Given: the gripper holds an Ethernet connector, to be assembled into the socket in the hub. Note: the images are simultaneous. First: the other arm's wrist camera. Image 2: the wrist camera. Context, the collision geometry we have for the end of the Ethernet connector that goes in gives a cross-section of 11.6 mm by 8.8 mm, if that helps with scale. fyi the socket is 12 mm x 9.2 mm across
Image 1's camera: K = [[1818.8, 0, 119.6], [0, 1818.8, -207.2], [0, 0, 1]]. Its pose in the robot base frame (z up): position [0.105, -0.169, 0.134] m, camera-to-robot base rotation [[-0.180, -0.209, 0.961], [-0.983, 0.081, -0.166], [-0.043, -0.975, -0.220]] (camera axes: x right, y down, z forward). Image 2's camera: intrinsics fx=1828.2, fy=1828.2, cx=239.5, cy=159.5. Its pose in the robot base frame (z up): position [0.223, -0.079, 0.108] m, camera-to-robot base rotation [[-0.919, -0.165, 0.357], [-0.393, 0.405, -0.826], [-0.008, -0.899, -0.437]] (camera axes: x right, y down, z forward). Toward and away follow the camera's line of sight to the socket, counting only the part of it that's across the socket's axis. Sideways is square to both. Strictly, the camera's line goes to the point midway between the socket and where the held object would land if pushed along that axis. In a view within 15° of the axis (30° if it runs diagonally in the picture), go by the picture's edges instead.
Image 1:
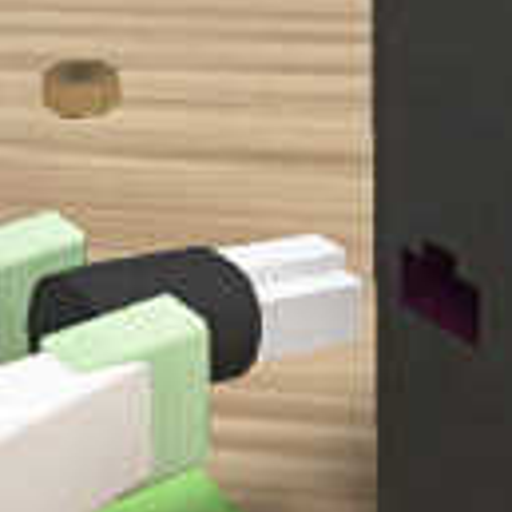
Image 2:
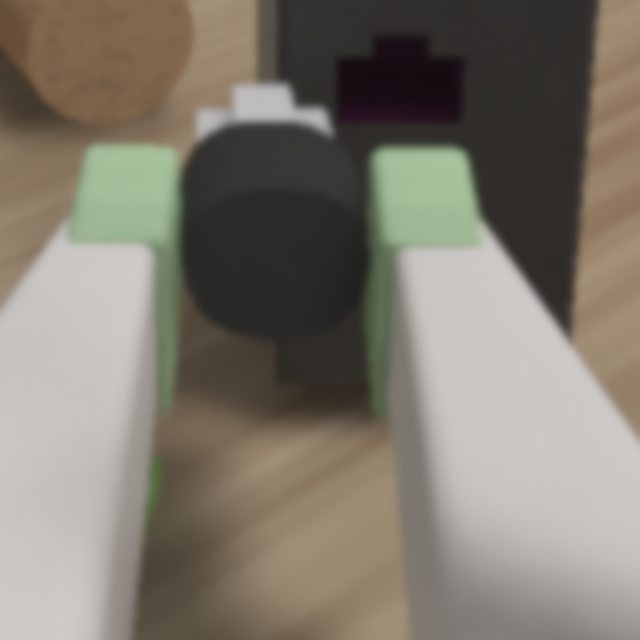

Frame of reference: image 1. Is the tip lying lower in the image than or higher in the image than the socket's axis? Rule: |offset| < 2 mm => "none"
higher
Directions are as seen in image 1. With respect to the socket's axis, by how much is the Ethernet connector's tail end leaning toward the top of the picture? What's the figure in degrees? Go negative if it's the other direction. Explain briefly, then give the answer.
Tip at [325, 290]
10 mm back along its center line: [256, 303]
If it were straight, that would be at [252, 317]
The difference has a component of 11.8 px toward the top of the picture
At about 9.75 px/mm, that's 11.8 / 9.75 = 1.2 mm
Its tail end leans asin(1.2 / 10) = 7° that way, so its tip points toward the bottom of the picture
=> 7
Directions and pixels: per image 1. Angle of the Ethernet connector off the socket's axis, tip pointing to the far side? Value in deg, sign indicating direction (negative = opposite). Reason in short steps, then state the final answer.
Tip at [325, 290]
10 mm back along its center line: [256, 303]
If it were straight, that would be at [252, 317]
The difference has a component of 6.8 px to the near side
At about 4.8 px/mm, that's 6.8 / 4.8 = 1.4 mm
Its tail end leans asin(1.4 / 10) = 8° that way, so its tip points to the far side
=> 8
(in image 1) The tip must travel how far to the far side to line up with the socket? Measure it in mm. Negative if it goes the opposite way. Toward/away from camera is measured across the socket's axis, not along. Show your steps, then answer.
Image 1: tip at [325, 290], socket at [439, 296]
Image 2: tip at [260, 143], socket at [399, 89]
Let g be the gap along the axis, d the offset away from image 1's camera, and s the offset downward in image 1
s ≈ -4.8 mm
In image 1 it looks 11.3 mm out along the axis: 0.81 g + 0.59 d + 0.01 s = 11.3
In image 2 it looks -13.4 mm across the axis (right is positive): -0.9 d + 0.43 s = -13.4
Solving: g = 4.8 mm, d = 12.6 mm
=> -12.6
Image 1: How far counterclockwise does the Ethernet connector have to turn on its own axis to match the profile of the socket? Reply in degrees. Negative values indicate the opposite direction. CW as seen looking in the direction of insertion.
1
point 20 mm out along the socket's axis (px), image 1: [287, 355]
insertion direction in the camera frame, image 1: [0.84, -0.15, 0.51]
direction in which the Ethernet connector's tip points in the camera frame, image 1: [0.81, 0.02, 0.58]
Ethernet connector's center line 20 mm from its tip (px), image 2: [269, 206]
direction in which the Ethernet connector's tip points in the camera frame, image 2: [-0.03, -0.27, 0.96]
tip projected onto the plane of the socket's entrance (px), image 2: [260, 121]
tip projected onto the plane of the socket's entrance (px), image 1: [359, 277]
